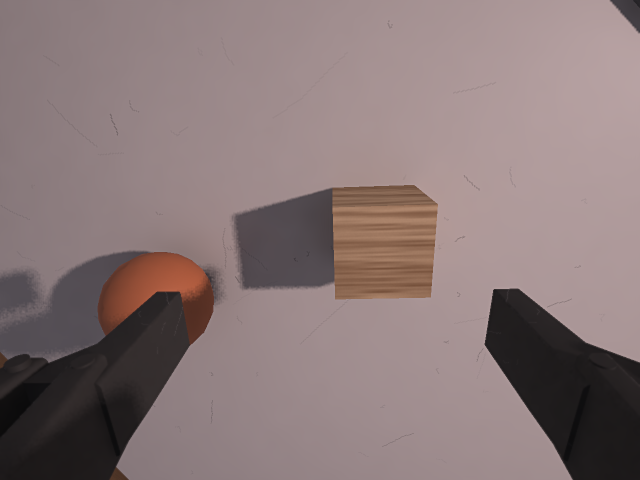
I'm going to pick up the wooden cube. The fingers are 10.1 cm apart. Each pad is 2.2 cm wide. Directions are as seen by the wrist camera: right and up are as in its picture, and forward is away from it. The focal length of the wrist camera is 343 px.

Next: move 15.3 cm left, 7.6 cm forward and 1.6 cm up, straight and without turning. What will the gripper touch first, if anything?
The ball

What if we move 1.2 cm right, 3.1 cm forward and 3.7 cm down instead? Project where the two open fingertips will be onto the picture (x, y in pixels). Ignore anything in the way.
(241, 389) and (480, 390)

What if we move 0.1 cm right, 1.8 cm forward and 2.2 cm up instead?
(205, 253) and (467, 250)
